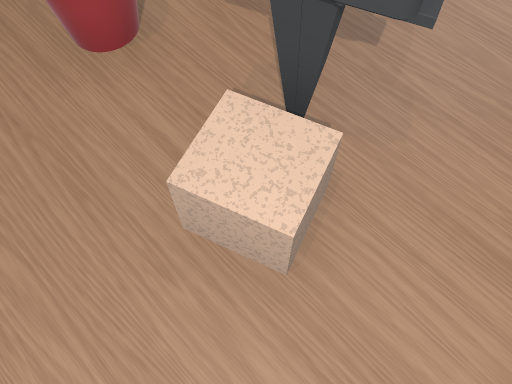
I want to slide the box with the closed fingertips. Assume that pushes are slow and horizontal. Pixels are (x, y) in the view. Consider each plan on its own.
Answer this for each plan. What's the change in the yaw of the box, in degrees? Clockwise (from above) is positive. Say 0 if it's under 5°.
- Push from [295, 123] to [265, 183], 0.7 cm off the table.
0
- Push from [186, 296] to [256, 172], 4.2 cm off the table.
0
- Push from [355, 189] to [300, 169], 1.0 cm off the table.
-22
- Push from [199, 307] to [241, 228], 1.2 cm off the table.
0
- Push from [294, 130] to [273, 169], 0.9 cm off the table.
0
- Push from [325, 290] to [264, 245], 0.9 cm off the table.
15
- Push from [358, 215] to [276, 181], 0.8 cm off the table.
-21
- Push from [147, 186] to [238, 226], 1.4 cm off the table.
-31
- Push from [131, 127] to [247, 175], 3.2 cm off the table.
0
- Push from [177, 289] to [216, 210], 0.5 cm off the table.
14
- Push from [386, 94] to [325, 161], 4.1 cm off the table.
13
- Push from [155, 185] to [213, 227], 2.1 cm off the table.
-28
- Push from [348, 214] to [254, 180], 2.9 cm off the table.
0
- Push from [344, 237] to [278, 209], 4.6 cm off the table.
10
